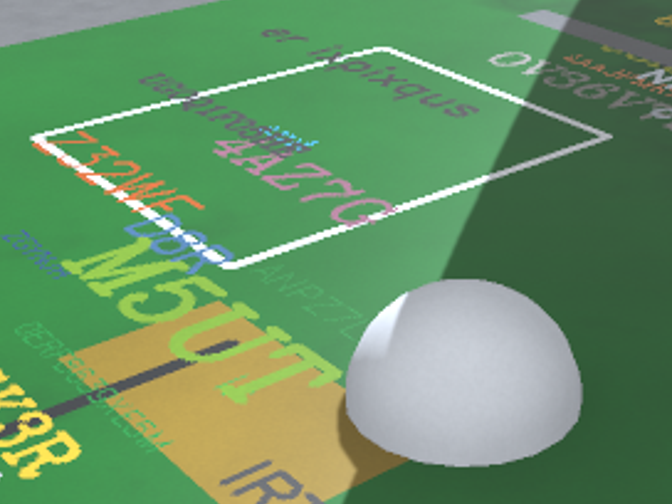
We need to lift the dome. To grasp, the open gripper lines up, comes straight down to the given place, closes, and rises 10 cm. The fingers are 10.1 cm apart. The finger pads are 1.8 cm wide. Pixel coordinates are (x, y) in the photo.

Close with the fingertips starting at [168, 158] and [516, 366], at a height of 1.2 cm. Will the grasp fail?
Yes
